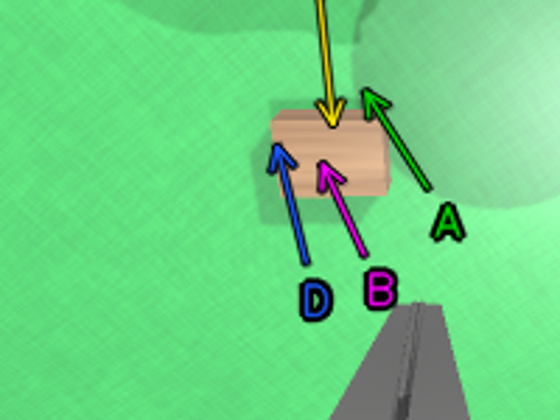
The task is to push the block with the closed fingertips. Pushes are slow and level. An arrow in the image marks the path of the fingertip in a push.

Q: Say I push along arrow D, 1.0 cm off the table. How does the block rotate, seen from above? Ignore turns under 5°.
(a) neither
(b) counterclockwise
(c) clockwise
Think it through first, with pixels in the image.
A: The push goes from (306, 262) to (277, 146).
In the image, it goes mostly up.
The center of mass is at (333, 152).
The push's line passes left of the center of mass.
Pushing up, left of the center of mass, turns it clockwise.
Answer: c
